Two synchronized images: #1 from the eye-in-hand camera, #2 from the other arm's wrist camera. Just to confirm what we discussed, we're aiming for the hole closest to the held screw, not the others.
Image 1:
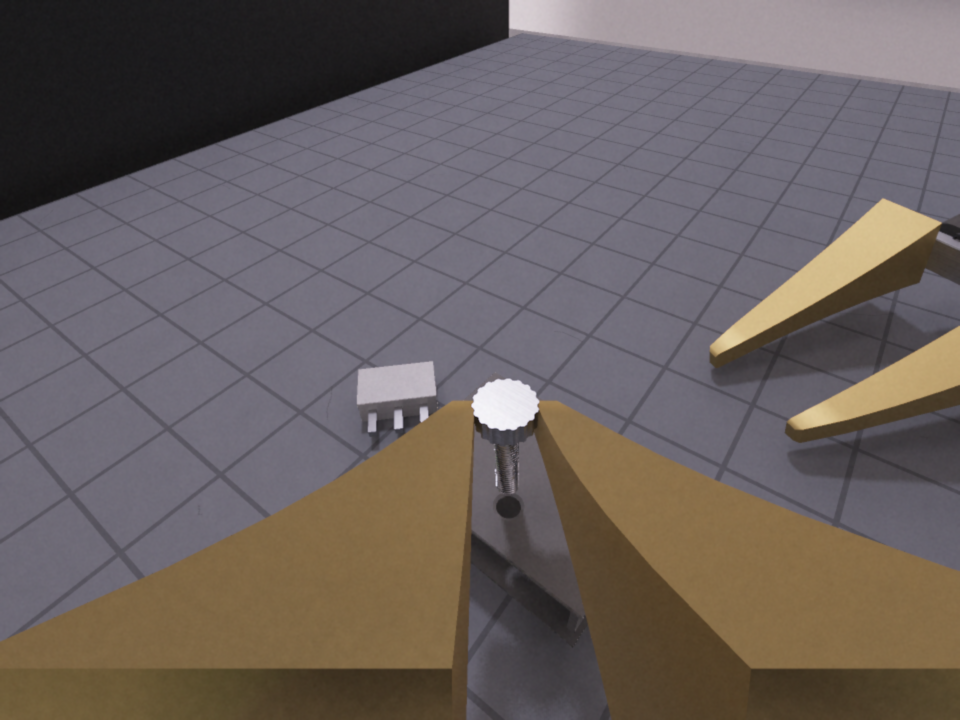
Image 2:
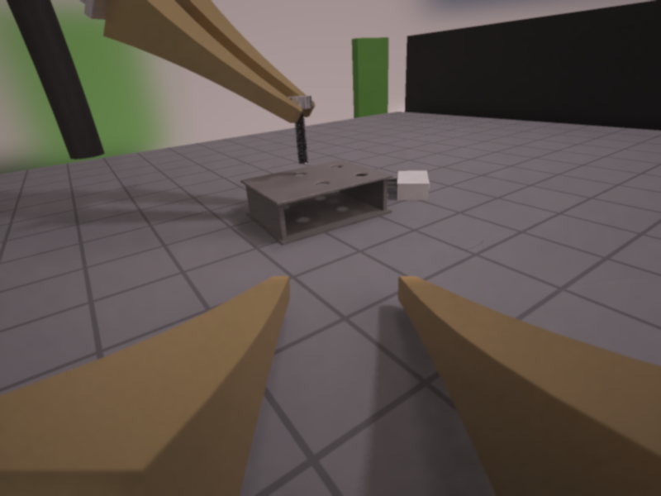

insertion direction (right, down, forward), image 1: [0.02, 0.72, 0.69]
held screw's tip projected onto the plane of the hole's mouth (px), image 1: (507, 497)
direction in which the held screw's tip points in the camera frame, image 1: [0.05, 0.71, 0.70]
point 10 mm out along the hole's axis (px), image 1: (509, 490)
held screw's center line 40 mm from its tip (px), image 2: (297, 103)

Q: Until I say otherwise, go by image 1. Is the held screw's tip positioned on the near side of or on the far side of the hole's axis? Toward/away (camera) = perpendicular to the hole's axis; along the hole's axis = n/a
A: far side

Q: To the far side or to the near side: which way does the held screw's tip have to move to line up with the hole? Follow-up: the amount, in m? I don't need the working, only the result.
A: near side, 0.0034 m

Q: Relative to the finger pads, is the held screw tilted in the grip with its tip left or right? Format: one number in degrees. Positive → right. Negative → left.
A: 3
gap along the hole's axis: 0.0078 m
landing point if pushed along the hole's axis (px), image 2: (304, 173)

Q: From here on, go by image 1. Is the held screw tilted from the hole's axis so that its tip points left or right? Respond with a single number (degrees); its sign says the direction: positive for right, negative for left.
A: 2

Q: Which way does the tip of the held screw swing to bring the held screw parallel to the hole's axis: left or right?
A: left
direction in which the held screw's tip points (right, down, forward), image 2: [0.07, 0.91, 0.41]
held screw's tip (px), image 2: (303, 163)

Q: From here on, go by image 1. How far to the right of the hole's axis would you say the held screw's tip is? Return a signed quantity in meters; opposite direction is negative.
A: -0.0005
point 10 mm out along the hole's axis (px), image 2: (298, 160)
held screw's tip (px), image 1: (507, 485)
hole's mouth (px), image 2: (299, 173)
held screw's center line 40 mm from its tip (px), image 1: (505, 413)

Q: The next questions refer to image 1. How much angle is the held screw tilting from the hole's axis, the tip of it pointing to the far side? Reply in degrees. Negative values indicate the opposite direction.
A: 1
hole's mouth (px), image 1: (508, 505)

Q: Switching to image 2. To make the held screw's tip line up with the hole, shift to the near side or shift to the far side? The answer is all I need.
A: far side

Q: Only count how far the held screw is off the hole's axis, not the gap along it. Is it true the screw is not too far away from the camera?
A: Yes
